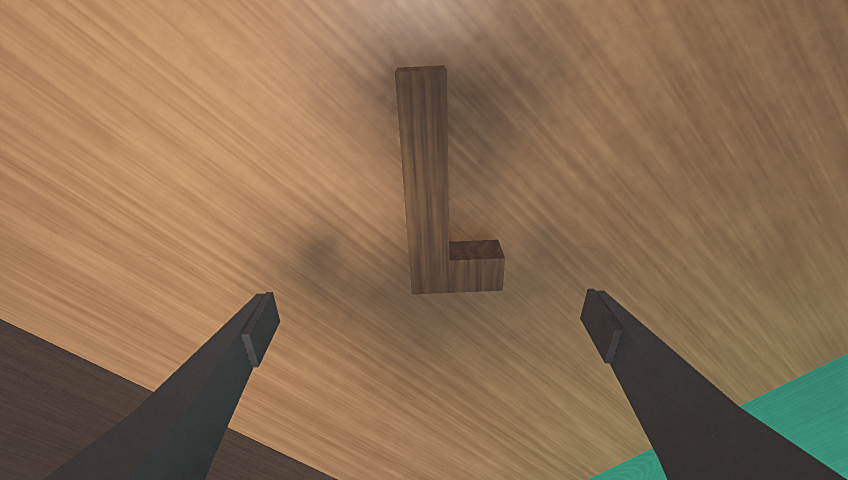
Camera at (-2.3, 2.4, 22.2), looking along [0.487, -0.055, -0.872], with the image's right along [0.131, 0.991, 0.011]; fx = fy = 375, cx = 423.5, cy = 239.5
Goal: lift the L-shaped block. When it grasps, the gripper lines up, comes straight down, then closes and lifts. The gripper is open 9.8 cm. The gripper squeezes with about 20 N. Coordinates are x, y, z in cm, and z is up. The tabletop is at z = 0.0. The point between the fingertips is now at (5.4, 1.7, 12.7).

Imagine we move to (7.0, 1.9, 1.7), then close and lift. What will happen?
It's held firmly, and lifts cleanly.

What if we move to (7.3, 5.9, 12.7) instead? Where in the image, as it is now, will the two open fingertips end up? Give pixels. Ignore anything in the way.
(417, 336) and (705, 333)

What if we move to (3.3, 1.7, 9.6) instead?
(286, 206) and (555, 204)
